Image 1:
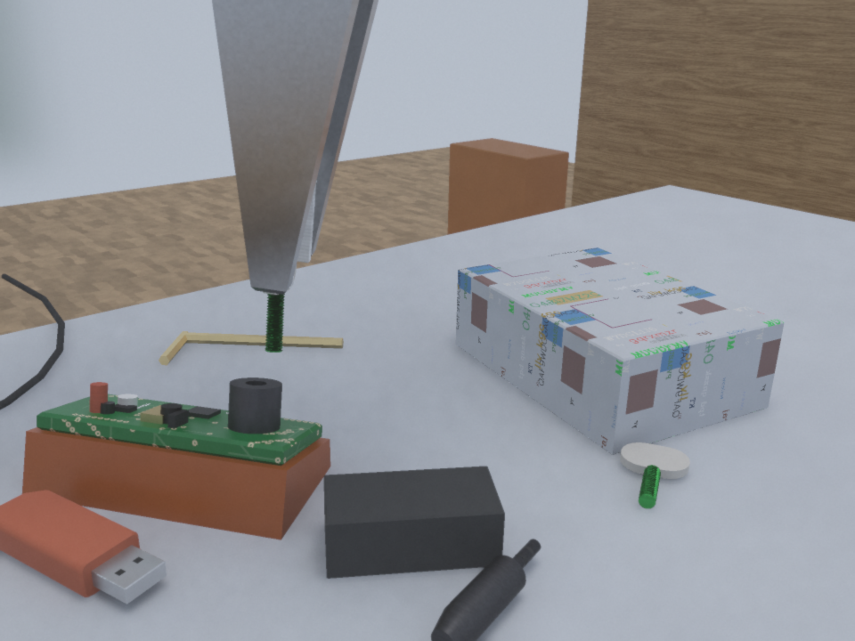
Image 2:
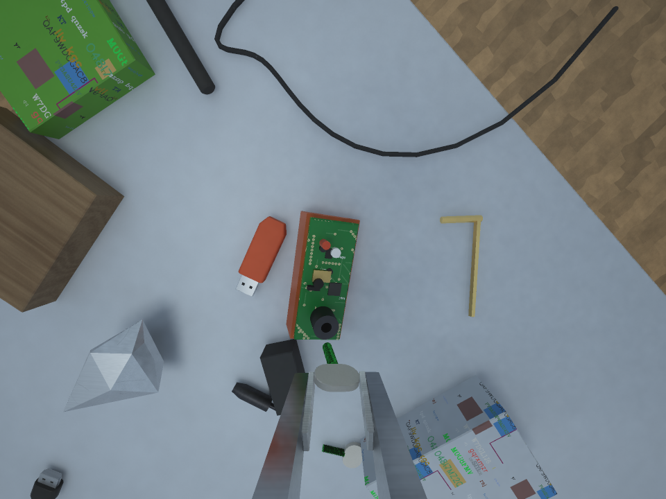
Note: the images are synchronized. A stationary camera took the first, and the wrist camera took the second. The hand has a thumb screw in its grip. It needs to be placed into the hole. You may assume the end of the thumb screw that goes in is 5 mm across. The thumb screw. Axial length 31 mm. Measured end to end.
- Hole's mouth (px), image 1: (256, 383)
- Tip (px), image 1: (273, 351)
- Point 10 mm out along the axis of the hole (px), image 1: (257, 348)
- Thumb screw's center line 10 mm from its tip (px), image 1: (275, 315)
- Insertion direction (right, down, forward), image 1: [-0.07, 0.99, 0.13]
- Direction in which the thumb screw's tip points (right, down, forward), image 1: [-0.07, 0.98, 0.16]
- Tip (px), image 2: (326, 346)
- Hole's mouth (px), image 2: (326, 327)
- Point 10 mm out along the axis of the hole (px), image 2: (330, 337)
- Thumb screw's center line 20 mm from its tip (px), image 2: (335, 371)
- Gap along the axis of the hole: 10.1 mm
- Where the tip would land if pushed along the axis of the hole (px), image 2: (323, 336)
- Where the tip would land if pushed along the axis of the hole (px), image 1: (271, 386)
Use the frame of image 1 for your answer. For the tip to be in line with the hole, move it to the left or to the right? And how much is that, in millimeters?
Left, 4.4 mm
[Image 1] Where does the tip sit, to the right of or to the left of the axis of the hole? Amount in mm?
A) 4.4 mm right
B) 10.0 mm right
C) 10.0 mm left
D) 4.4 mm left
A
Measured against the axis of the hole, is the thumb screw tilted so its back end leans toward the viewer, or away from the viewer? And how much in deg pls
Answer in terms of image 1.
Toward, 1.5 degrees
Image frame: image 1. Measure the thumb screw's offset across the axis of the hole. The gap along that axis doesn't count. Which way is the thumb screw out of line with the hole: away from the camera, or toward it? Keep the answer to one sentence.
It is out of line toward the camera.
